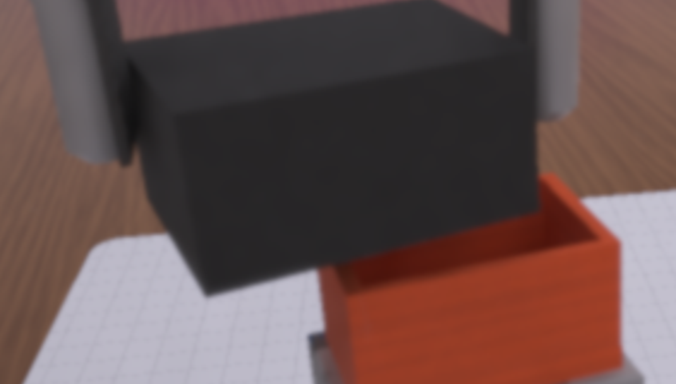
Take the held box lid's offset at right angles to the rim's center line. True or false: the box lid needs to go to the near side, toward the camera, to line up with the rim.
False

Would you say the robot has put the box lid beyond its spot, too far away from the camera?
No

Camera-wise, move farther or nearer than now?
Farther

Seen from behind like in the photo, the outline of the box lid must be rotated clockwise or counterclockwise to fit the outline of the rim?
clockwise

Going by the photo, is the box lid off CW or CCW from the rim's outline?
It's off 8.3° CCW.

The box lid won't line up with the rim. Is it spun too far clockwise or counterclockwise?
It's spun 8.3° too far counterclockwise.

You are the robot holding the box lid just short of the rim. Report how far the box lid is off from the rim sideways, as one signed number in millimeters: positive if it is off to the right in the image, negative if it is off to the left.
-14.5 mm

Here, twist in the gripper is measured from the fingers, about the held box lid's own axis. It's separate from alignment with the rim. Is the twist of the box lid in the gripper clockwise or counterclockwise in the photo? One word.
counterclockwise

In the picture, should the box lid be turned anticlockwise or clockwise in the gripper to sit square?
clockwise
